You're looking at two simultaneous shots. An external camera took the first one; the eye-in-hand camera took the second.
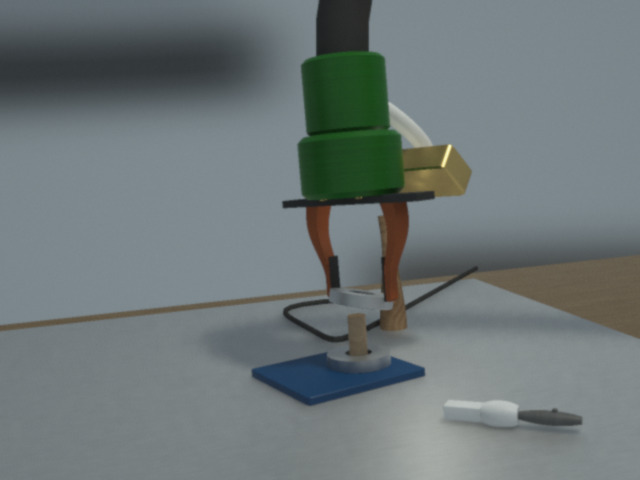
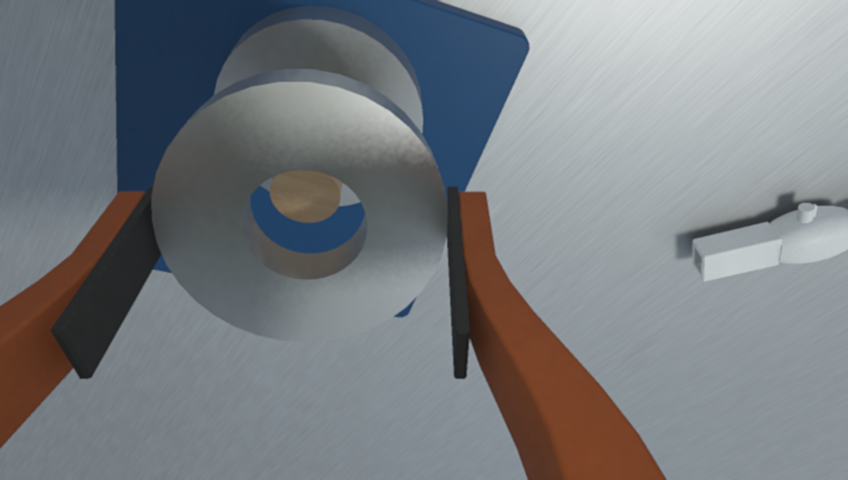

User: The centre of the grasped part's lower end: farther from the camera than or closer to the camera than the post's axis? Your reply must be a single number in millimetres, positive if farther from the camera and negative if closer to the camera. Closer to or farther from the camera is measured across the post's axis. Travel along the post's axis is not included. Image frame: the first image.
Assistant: +1.3
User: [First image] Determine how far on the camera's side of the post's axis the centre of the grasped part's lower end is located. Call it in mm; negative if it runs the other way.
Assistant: -1.3
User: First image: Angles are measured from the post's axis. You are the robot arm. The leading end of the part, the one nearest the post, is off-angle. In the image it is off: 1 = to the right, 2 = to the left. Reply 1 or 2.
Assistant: 2
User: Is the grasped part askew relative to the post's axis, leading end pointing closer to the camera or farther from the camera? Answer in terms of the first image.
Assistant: Closer
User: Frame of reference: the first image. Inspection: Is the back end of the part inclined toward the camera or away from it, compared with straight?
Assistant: The back end is inclined 6° away from the camera.
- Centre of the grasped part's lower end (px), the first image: (360, 304)
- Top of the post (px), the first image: (356, 315)
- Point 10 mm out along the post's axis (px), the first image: (355, 302)
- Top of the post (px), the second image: (305, 195)
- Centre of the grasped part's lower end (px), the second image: (309, 204)
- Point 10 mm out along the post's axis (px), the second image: (298, 226)
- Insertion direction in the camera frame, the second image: [-0.04, -0.64, 0.77]
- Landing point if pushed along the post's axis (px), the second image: (313, 180)
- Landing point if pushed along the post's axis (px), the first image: (361, 314)
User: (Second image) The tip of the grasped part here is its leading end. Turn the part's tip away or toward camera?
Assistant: toward
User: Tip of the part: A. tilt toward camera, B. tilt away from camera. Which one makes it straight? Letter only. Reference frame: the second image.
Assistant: A
